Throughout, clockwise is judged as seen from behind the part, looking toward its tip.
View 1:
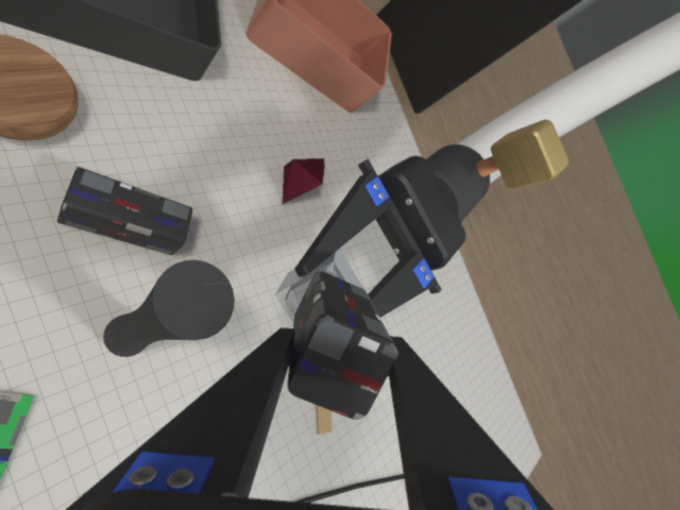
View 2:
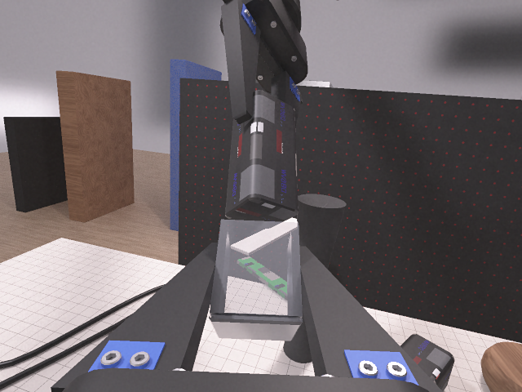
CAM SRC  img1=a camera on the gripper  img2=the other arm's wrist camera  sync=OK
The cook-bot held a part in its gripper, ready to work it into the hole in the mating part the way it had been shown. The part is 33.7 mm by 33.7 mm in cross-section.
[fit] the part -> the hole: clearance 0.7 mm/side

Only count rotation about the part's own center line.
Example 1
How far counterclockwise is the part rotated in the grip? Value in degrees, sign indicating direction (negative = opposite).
-22
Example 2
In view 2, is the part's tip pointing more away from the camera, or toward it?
Toward
